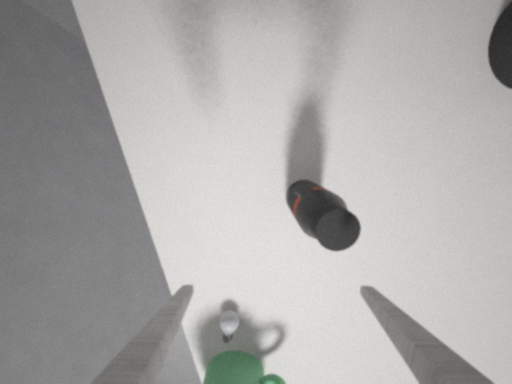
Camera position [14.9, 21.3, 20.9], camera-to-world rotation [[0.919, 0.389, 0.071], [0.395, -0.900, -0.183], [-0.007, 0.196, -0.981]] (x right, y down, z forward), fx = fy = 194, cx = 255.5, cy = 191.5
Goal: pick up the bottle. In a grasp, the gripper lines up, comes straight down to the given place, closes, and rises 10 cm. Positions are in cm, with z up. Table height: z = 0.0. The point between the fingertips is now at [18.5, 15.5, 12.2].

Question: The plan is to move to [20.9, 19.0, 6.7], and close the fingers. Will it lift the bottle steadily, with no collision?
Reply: Yes.

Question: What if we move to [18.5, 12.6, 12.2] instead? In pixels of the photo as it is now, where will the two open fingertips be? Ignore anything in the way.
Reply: [175, 331] and [333, 332]

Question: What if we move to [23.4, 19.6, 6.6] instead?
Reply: [294, 217] and [404, 217]
